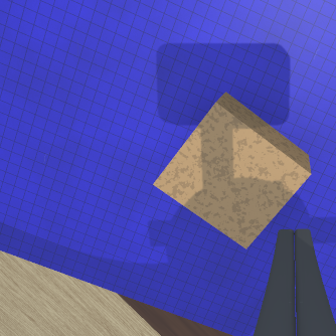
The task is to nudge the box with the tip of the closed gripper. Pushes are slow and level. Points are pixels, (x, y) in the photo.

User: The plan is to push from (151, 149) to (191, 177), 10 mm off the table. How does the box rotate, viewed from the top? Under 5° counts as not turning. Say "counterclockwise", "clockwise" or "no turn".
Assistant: counterclockwise

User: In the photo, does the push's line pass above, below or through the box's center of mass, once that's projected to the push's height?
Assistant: Below it

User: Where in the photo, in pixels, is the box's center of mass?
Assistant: (235, 168)

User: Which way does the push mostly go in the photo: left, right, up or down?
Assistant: right
